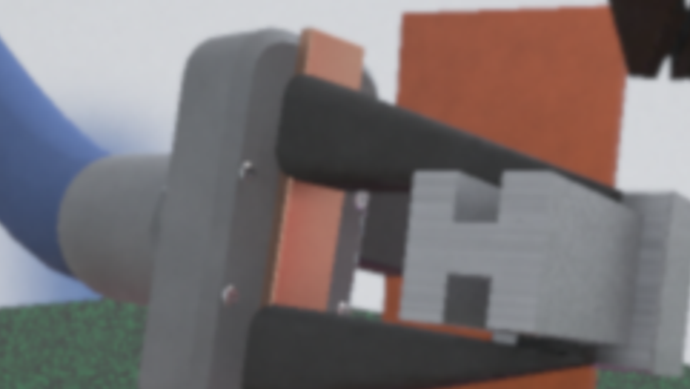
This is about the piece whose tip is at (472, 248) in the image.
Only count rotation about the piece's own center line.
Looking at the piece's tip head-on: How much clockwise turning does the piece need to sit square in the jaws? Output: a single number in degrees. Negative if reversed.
+3
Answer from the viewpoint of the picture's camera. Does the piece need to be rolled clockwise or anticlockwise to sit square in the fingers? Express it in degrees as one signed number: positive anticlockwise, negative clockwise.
-3
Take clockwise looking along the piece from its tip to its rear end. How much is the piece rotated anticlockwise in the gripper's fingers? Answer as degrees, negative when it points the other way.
+3
